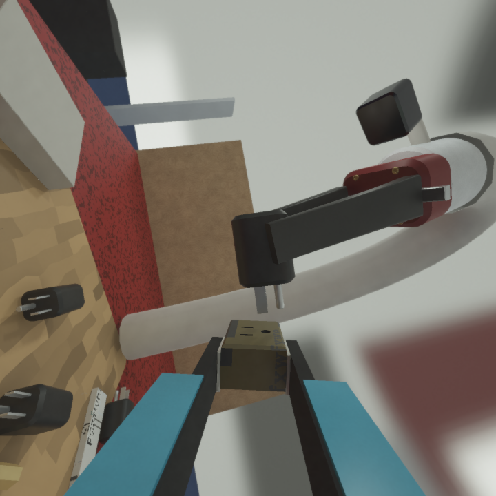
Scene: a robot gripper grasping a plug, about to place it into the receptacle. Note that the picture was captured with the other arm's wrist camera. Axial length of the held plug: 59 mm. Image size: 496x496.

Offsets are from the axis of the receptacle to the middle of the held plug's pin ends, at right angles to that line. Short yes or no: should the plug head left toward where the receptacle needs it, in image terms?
Yes

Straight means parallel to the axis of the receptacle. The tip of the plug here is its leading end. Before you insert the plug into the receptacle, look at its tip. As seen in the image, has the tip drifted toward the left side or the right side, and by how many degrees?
The right side, 9 degrees

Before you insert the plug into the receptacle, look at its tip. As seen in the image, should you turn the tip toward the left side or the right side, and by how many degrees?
The left side, 9 degrees

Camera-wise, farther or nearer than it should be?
Farther

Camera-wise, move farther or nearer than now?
Nearer
